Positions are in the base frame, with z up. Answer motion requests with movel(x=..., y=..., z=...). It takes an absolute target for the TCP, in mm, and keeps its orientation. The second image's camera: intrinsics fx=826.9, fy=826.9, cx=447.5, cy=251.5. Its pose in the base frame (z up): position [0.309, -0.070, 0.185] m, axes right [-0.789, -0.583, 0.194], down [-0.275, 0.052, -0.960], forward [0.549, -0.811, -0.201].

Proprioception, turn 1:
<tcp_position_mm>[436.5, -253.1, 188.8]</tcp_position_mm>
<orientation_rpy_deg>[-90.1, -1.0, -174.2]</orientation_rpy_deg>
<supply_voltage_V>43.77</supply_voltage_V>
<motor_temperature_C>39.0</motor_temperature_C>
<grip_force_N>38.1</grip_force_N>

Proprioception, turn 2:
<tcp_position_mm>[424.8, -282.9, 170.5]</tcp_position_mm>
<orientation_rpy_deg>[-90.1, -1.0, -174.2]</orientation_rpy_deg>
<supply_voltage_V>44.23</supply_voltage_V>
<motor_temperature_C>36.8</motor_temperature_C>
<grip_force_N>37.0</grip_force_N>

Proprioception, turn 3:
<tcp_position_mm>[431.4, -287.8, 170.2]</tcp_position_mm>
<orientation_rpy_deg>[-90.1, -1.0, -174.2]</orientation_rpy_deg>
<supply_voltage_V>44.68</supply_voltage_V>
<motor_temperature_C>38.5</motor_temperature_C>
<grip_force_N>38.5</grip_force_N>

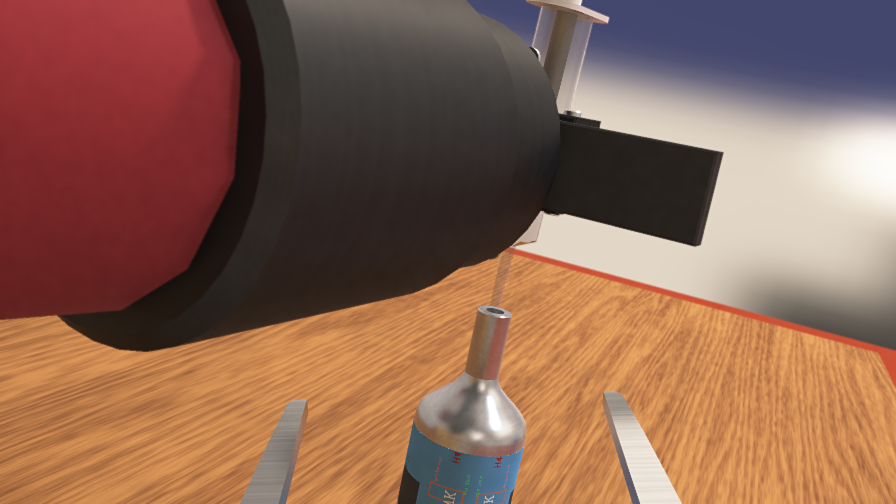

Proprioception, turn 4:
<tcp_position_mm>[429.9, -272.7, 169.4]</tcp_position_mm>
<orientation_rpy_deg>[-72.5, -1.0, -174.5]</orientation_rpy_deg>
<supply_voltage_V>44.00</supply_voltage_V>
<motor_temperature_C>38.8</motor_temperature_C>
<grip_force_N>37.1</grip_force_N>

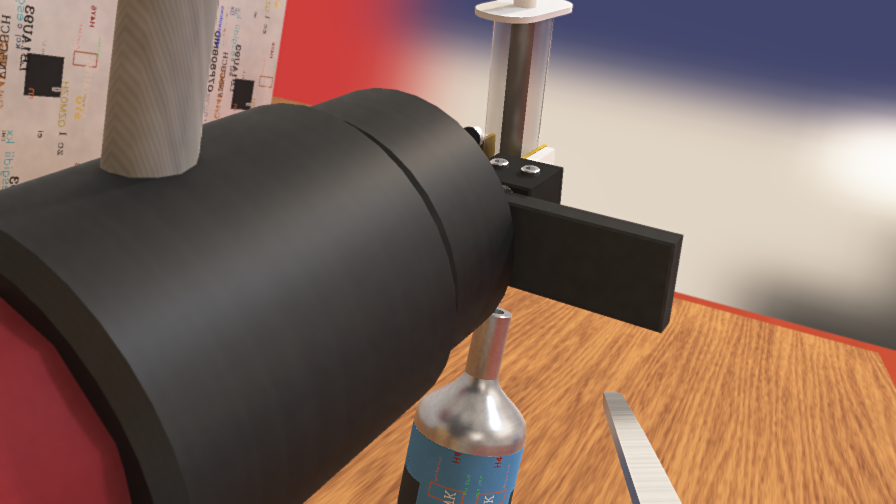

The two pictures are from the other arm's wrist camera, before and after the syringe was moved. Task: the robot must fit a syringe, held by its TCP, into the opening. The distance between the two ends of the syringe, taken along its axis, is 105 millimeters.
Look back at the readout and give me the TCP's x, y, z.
[429.9, -272.7, 169.4]

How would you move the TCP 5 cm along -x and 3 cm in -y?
movel(x=379.9, y=-302.7, z=169.4)
